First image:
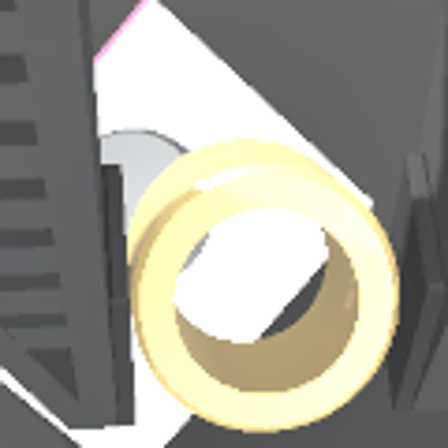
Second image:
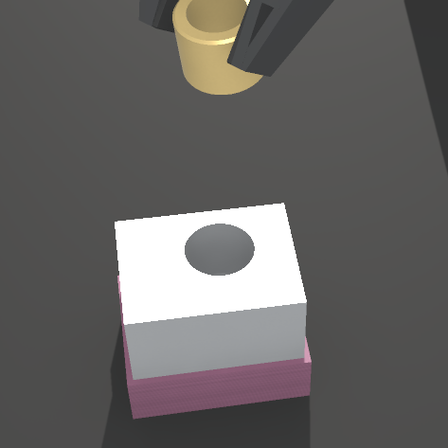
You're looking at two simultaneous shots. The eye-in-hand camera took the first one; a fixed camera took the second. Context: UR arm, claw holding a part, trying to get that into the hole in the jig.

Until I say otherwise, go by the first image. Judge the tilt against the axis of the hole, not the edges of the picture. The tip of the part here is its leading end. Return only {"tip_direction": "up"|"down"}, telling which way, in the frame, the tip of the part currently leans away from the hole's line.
{"tip_direction": "up"}
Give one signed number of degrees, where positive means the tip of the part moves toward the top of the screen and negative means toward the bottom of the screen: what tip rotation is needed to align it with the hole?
-8
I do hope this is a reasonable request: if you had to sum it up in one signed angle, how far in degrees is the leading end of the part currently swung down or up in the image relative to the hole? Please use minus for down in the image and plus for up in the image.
+8°
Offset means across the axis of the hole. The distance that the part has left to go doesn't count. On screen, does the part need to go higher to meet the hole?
Yes
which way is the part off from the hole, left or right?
right
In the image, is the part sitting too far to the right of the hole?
Yes
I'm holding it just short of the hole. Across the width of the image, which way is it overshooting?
To the right.
